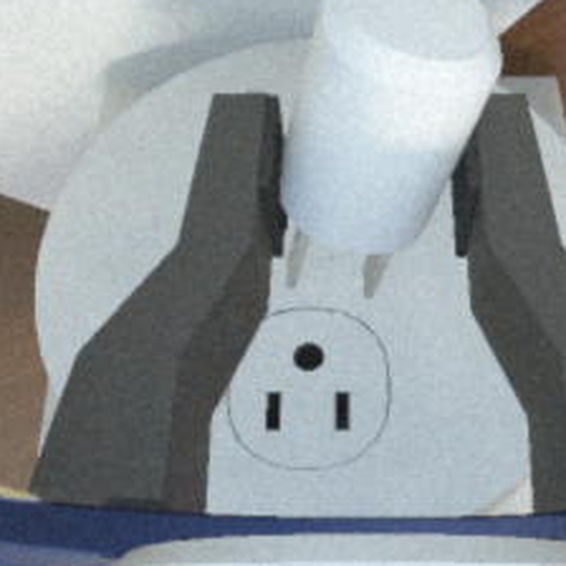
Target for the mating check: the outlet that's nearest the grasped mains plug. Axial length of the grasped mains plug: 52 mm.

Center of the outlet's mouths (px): [308, 385]
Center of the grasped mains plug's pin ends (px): [329, 253]
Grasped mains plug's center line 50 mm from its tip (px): [415, 17]
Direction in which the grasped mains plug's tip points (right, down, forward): [-0.25, 0.64, 0.72]
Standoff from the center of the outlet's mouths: 26.6 mm
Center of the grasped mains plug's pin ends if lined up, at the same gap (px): [297, 325]
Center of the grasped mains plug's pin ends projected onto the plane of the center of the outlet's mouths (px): [335, 321]

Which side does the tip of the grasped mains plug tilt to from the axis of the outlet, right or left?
Left

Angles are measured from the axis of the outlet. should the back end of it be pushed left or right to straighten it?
left

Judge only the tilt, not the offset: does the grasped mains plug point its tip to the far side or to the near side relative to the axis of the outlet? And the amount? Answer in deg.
Near side, 5.0 degrees

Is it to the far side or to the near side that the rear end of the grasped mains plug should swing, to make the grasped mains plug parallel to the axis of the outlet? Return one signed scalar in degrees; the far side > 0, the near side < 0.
-5.0

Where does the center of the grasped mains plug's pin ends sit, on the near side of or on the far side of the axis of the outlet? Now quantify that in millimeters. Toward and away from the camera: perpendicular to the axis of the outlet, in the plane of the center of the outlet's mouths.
Far side, 12.5 mm
